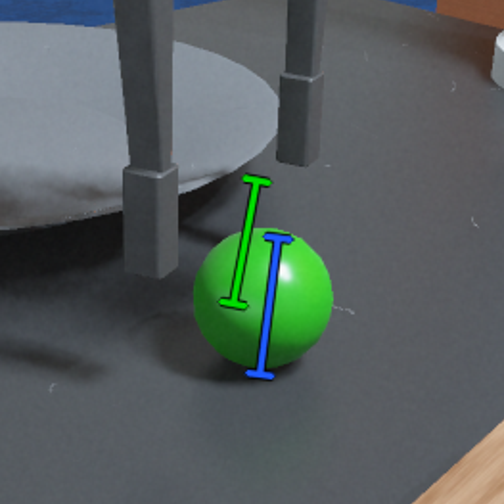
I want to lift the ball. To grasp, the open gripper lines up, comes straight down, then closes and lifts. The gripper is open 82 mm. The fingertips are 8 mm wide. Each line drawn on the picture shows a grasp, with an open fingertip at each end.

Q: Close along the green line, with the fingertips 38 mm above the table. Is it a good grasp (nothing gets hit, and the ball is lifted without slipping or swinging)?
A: No.
